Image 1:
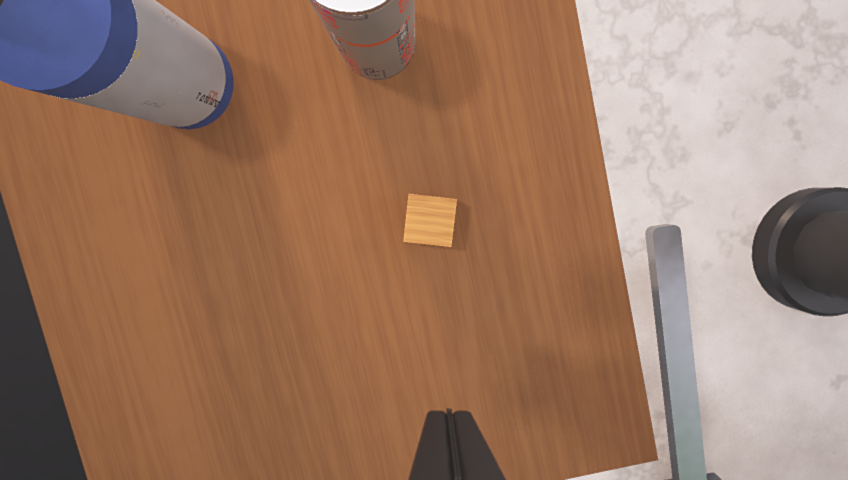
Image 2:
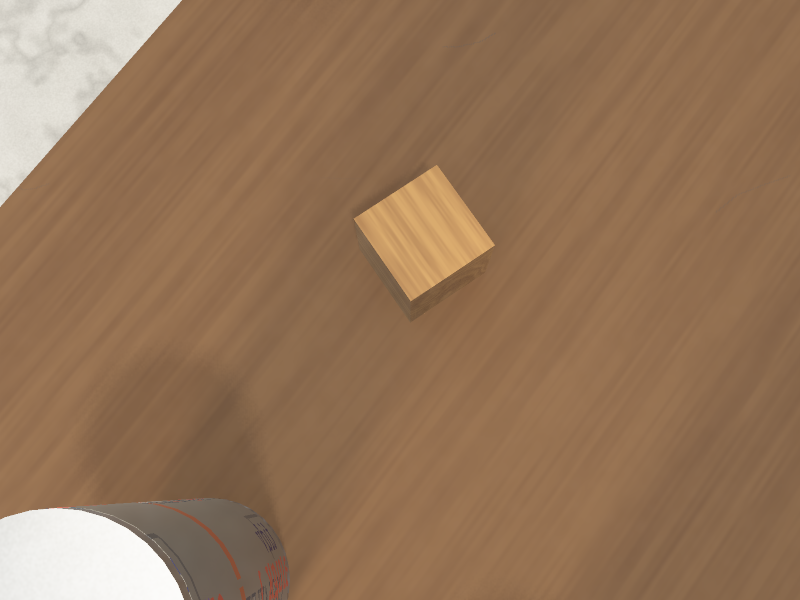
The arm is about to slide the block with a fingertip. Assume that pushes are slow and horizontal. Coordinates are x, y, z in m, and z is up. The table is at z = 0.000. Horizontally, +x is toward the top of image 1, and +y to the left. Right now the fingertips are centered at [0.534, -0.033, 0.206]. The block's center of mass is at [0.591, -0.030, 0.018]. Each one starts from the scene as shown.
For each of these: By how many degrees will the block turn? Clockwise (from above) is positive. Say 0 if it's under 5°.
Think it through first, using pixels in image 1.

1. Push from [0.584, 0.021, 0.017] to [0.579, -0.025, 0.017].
Center of mass: [429, 218]
Path: [355, 227] to [423, 235]
Looking along the push, its line passes 0.012 m right of the center of mass.
Pushing on the right turns it counterclockwise.
Answer: -36

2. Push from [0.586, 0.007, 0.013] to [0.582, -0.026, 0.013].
Center of mass: [429, 218]
Path: [376, 225] to [424, 230]
Looking along the push, its line passes 0.009 m right of the center of mass.
Pushing on the right turns it counterclockwise.
Answer: -27

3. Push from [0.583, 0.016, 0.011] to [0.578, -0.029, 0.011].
Center of mass: [429, 218]
Path: [363, 229] to [428, 236]
Looking along the push, its line passes 0.012 m right of the center of mass.
Pushing on the right turns it counterclockwise.
Answer: -47

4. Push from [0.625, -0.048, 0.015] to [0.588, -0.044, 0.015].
Center of mass: [429, 218]
Path: [456, 168] to [450, 223]
Looking along the push, its line passes 0.015 m left of the center of mass.
Pushing on the left turns it clockwise.
Answer: 44

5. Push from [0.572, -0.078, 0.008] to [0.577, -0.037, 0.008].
Center of mass: [429, 218]
Path: [498, 244] to [439, 237]
Looking along the push, its line passes 0.013 m left of the center of mass.
Pushing on the left turns it clockwise.
Answer: 31

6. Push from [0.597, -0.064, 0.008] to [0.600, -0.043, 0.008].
Center of mass: [429, 218]
Path: [477, 208] to [448, 205]
Looking along the push, its line passes 0.010 m right of the center of mass.
Pushing on the right turns it counterclockwise.
Answer: -19
